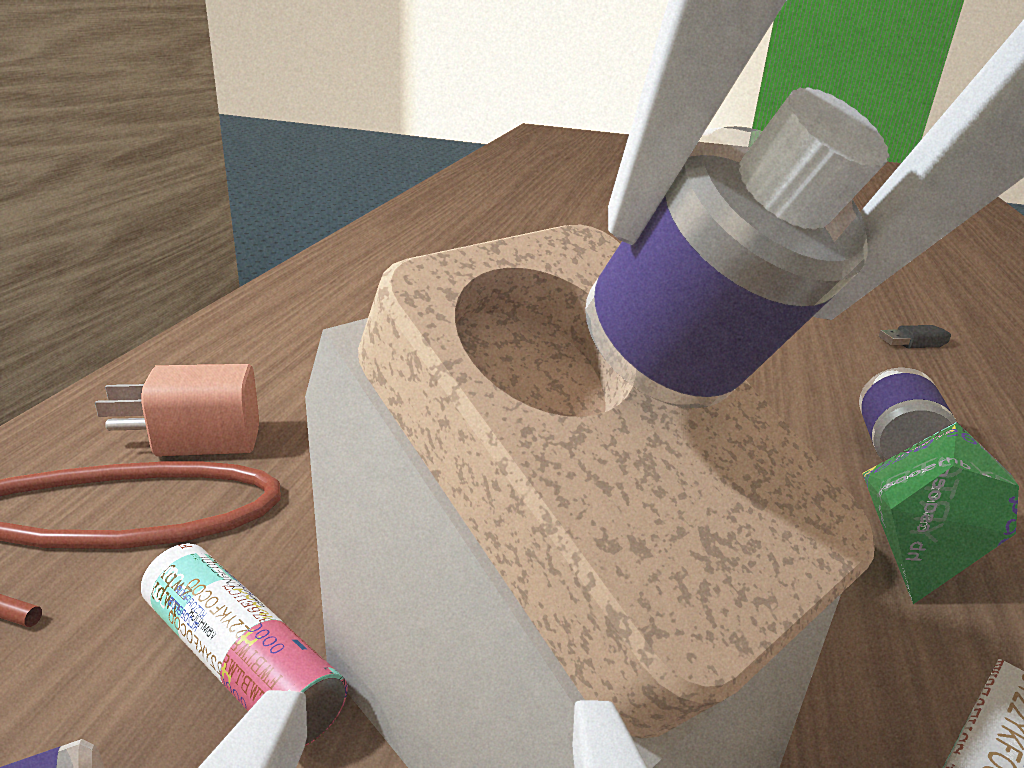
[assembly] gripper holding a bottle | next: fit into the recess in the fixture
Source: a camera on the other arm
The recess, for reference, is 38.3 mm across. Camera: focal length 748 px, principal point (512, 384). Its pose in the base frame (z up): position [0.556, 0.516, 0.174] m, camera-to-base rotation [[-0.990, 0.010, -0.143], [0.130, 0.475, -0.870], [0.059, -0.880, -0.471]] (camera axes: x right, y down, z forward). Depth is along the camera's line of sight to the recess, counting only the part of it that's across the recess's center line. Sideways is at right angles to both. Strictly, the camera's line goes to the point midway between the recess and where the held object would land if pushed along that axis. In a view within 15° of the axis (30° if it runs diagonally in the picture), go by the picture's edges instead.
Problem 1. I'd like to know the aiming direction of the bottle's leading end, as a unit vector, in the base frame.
[0.25, -0.44, -0.86]
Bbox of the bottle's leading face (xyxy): [590, 283, 724, 404]
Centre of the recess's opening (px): (548, 337)
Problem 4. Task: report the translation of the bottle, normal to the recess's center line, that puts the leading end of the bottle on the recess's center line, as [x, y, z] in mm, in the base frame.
[17.9, -2.7, 6.3]
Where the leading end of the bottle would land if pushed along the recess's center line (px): (636, 371)
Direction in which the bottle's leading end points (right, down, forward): [-0.35, 0.55, 0.76]
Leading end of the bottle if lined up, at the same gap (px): (567, 304)
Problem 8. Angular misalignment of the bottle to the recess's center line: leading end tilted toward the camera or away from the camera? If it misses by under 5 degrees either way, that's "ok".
ok
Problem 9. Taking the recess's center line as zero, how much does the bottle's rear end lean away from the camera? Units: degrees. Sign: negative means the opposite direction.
-3.9
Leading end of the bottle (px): (659, 341)
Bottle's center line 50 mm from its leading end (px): (837, 128)
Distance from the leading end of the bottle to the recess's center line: 19.1 mm
